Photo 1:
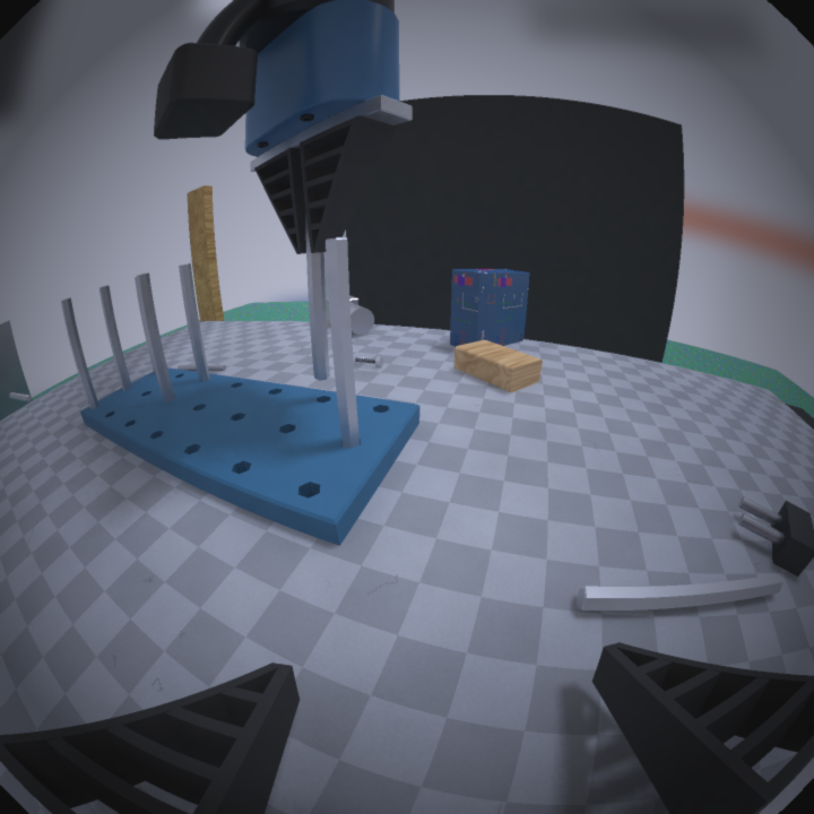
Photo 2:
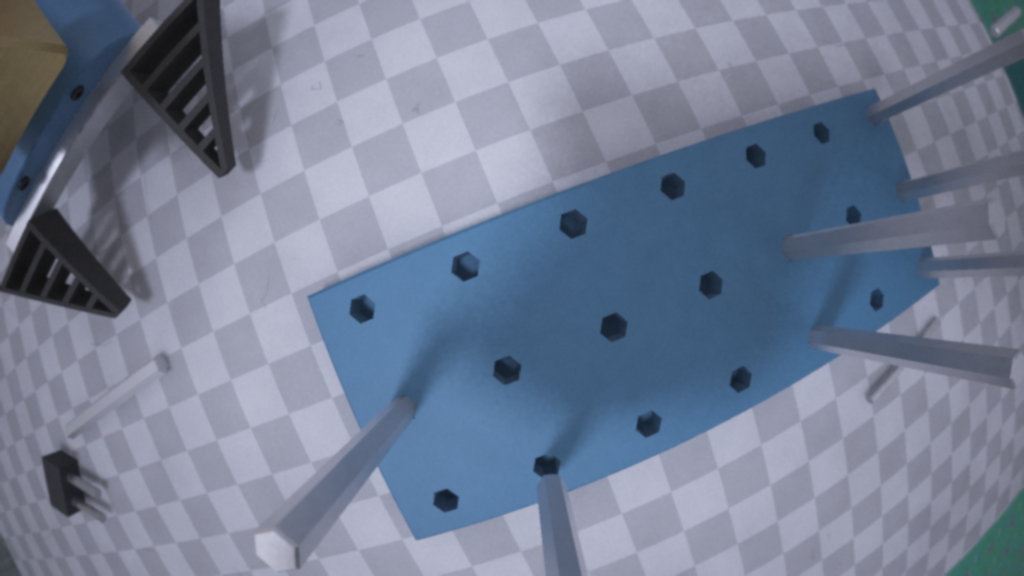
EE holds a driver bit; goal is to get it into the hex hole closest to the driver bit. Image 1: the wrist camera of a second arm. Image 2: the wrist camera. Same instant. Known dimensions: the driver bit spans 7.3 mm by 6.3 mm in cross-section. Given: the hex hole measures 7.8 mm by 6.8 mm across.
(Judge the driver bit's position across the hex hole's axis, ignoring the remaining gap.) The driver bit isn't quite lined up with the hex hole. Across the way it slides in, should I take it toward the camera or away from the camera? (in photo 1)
toward
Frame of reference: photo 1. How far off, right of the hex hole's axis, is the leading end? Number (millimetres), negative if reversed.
0.6
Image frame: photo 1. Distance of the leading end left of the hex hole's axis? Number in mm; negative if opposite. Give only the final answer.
-0.6
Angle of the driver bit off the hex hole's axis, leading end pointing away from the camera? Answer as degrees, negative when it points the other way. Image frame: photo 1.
-1
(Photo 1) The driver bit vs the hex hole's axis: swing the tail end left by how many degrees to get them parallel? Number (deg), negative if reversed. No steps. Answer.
1
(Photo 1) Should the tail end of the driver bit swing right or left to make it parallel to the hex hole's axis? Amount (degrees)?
Left, 1 deg
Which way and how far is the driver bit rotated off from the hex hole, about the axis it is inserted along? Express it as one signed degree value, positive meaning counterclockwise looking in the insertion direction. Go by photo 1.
-22°
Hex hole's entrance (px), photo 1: (323, 399)
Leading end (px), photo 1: (322, 378)
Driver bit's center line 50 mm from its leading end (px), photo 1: (315, 265)
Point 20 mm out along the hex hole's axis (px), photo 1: (318, 358)
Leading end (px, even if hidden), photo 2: (551, 485)
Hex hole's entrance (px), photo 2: (546, 466)
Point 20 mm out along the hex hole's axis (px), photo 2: (553, 499)
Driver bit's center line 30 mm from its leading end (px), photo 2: (563, 554)
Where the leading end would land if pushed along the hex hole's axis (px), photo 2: (547, 469)
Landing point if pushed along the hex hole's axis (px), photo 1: (324, 398)
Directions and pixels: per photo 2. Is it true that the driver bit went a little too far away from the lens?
Yes
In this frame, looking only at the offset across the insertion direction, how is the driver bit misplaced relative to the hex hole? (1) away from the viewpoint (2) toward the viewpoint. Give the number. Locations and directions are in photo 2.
1
